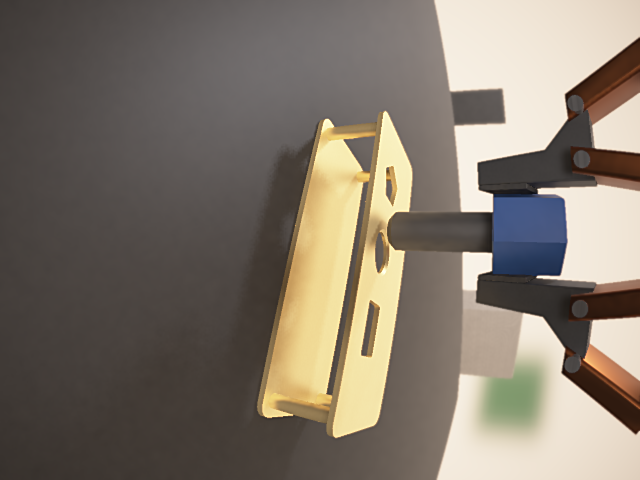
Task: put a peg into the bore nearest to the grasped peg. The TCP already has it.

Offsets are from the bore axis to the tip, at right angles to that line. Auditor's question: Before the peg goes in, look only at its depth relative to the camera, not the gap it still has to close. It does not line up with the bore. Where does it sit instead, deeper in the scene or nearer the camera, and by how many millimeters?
Deeper in the scene, 3 mm

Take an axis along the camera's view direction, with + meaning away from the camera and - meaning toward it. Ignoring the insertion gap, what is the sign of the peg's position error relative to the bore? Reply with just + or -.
+

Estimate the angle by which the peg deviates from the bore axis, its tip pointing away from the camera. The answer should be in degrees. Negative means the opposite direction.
0

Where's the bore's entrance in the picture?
(382, 252)

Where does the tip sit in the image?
(390, 231)

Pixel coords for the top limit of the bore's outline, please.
(383, 231)

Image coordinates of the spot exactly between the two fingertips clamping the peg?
(487, 232)

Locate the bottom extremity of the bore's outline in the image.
(382, 273)

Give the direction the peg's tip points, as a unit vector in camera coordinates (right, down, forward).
[-0.88, -0.02, 0.47]

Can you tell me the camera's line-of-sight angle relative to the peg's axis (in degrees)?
73°

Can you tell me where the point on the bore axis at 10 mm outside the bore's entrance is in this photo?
(412, 253)

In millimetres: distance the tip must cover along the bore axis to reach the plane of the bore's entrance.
2 mm

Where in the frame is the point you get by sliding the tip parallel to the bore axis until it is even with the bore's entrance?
(386, 231)

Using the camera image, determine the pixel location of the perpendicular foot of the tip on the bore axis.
(387, 252)
